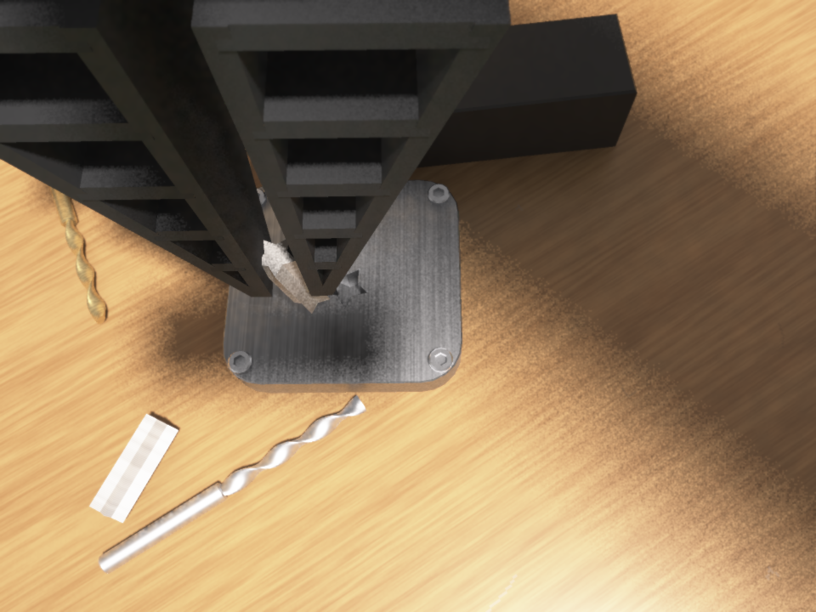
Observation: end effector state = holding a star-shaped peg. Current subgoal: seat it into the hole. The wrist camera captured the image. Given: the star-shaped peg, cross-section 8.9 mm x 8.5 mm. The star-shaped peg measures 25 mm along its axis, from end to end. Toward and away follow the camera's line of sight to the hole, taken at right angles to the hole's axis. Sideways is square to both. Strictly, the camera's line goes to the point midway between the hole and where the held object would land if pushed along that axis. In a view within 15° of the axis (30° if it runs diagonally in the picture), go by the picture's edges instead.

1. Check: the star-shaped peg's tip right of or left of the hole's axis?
left

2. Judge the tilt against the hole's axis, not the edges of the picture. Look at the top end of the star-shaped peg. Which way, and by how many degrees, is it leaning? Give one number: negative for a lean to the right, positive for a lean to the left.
+7.3°

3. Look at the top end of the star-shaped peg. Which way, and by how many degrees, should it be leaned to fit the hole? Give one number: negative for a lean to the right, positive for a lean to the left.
-7.3°

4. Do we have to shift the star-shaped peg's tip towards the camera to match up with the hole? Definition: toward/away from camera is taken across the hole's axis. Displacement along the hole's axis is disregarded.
no

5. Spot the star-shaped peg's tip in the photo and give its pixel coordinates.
[312, 295]

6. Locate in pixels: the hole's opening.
[345, 285]

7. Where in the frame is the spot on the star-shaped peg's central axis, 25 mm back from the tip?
[275, 255]

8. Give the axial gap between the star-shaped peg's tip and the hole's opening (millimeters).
14 mm

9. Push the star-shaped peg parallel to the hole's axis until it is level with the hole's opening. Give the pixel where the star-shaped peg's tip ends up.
[321, 315]

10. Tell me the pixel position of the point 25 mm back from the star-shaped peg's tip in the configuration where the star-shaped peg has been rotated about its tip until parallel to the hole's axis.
[290, 250]

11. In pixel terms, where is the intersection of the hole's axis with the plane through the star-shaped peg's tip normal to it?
[337, 263]
